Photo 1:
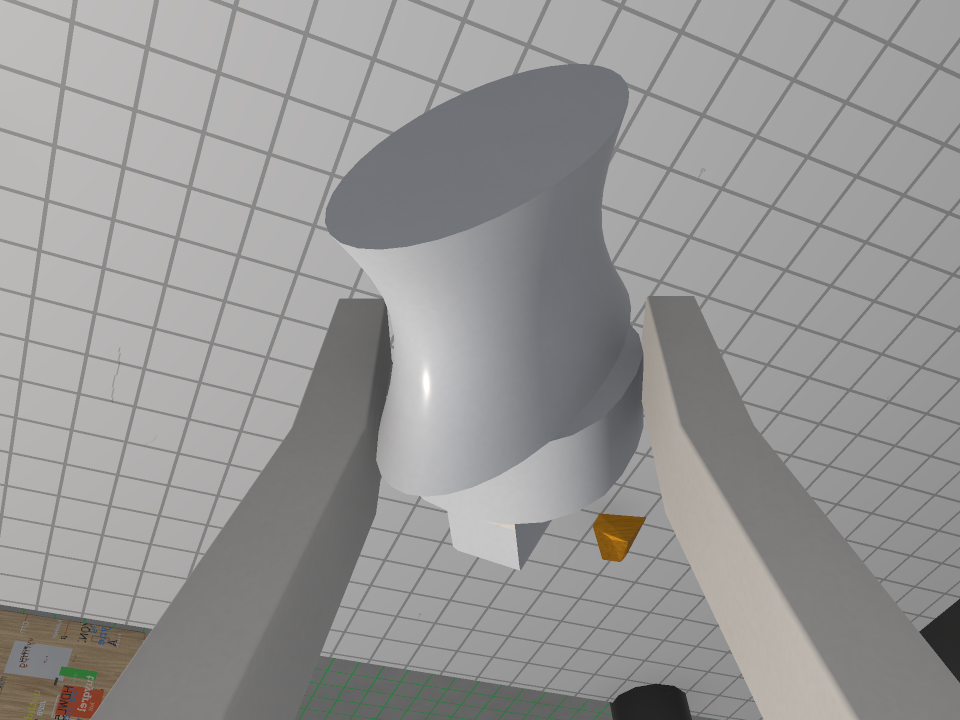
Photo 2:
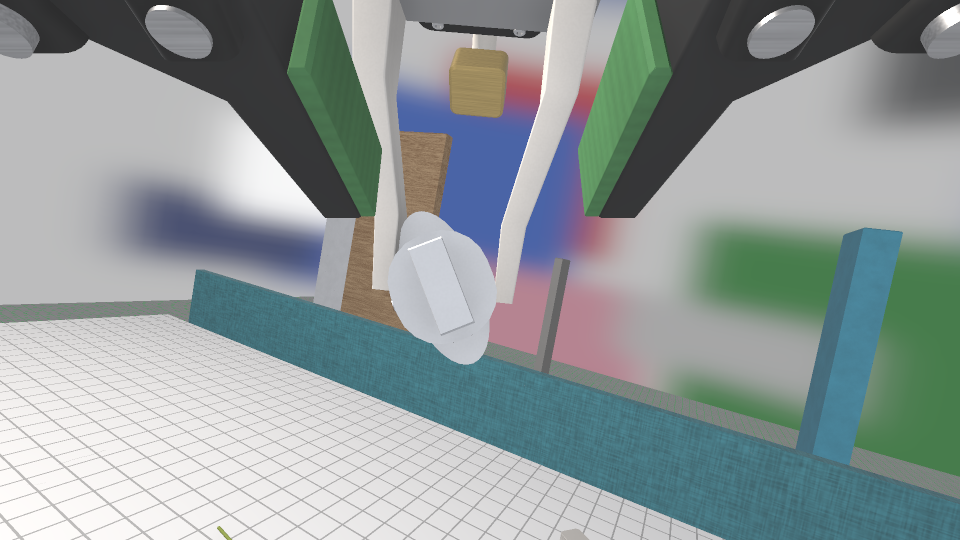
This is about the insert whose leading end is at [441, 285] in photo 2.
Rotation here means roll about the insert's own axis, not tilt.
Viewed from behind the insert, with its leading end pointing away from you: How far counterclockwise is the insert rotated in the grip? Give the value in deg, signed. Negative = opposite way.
-27.4
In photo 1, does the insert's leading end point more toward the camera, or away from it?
away
